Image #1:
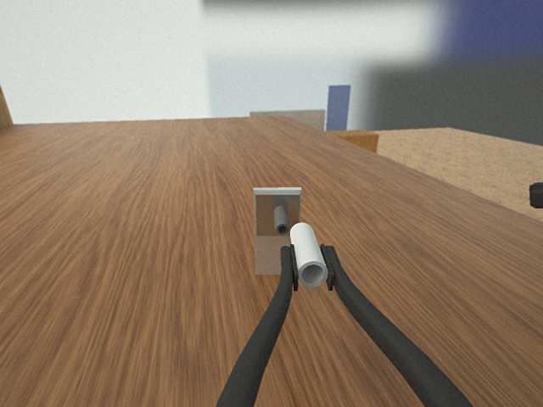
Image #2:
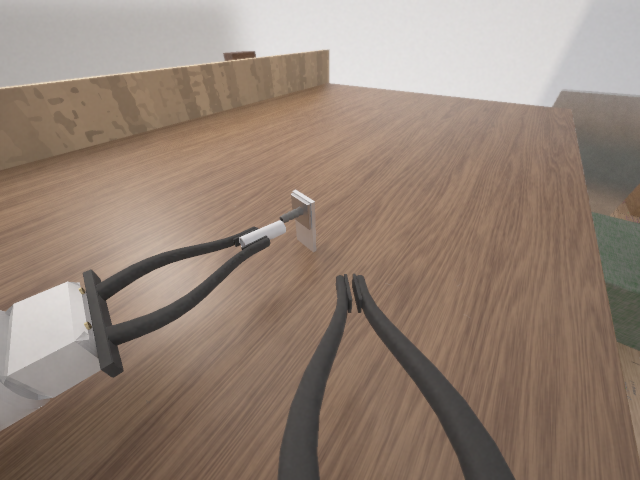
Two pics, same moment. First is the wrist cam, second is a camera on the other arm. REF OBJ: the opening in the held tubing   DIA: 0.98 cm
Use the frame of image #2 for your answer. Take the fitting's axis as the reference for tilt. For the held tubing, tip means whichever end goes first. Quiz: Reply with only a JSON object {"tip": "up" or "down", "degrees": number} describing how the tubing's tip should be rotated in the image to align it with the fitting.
{"tip": "up", "degrees": 2}
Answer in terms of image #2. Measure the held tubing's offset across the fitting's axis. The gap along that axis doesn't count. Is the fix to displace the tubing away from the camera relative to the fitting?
Yes
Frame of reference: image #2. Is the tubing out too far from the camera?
No
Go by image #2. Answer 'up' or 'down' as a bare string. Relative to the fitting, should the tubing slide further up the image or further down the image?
up
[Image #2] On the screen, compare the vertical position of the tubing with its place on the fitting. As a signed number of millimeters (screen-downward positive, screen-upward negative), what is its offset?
+6.1 mm
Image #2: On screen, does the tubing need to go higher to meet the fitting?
Yes
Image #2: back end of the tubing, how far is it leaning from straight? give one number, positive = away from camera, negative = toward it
-3°
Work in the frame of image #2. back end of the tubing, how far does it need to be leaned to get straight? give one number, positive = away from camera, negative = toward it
+3°
